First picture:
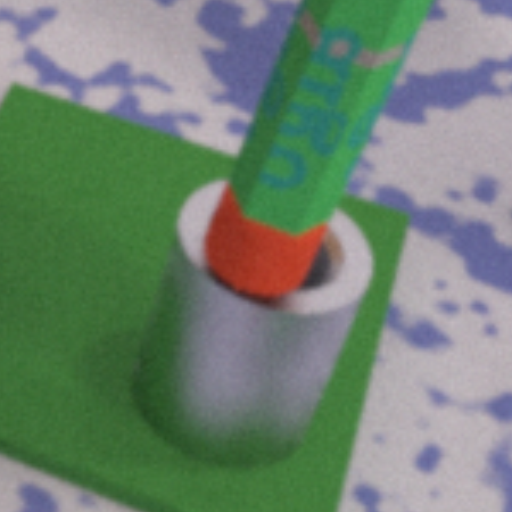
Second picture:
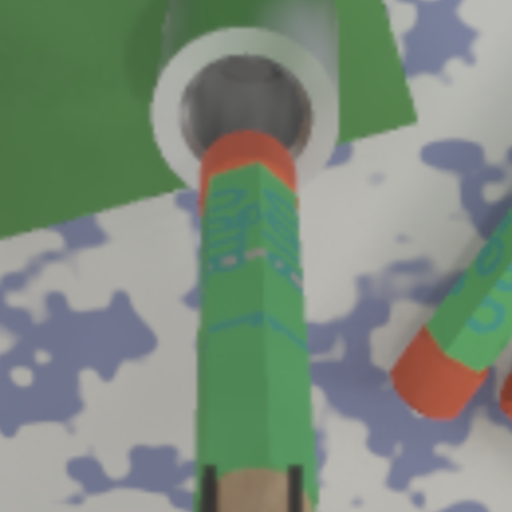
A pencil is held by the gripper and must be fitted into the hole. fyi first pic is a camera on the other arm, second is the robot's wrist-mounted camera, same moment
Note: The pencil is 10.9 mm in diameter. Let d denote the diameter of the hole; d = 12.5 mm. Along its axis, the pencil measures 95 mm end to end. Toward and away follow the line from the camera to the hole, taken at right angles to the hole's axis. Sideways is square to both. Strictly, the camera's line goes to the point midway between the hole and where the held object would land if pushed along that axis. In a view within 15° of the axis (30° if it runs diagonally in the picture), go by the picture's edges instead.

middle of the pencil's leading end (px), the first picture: (250, 264)
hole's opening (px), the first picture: (274, 242)
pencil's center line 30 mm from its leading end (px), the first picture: (346, 44)
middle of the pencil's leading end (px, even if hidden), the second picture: (247, 174)
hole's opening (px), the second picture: (245, 118)
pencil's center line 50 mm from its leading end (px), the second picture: (252, 386)
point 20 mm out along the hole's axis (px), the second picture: (240, 200)
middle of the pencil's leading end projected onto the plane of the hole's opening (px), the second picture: (248, 169)
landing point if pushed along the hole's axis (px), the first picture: (247, 271)
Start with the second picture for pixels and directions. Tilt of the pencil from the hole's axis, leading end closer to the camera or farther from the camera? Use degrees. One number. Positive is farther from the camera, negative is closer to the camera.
+3
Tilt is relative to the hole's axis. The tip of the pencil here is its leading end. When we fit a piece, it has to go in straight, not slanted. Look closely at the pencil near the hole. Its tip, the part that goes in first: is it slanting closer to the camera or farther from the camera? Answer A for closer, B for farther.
B
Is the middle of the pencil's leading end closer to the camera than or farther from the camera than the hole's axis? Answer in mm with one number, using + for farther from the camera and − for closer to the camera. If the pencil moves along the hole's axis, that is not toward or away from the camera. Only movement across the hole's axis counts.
+6.1
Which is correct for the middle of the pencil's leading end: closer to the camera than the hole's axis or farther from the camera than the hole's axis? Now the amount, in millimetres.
farther, 6.1 mm
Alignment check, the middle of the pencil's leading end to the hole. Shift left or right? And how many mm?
left, 0.6 mm
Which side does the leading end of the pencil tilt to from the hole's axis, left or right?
left
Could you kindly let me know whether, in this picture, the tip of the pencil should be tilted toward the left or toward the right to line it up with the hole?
The tip should be tilted toward the right.
